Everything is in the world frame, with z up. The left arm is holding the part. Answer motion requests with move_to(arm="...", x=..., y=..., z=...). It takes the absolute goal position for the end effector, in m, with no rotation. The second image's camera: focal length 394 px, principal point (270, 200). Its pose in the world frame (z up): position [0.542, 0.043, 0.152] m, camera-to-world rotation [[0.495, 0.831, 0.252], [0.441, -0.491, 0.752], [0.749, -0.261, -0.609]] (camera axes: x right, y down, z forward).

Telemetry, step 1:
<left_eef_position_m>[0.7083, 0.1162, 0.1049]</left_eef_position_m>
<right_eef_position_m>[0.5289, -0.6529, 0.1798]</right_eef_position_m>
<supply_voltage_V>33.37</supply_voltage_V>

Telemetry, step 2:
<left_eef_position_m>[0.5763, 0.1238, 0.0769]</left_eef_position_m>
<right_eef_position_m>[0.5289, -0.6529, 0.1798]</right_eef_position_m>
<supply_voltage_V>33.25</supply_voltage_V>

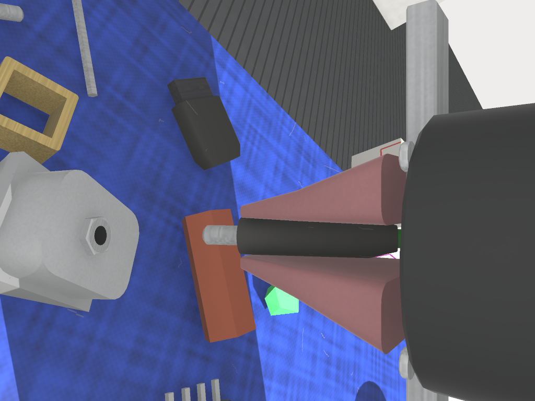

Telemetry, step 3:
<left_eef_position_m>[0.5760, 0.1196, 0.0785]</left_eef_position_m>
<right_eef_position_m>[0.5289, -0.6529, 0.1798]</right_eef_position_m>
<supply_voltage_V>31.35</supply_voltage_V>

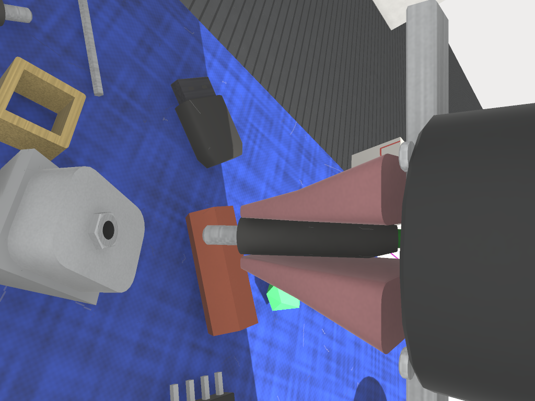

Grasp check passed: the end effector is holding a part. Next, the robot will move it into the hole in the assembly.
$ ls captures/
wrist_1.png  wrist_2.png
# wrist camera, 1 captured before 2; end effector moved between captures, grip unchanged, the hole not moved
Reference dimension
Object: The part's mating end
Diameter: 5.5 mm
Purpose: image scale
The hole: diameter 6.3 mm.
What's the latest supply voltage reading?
31.35 V
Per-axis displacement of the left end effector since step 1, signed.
[-0.1323, 0.0034, -0.0264]
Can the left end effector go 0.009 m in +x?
move_to(arm="left", x=0.5850, y=0.1196, z=0.0785)
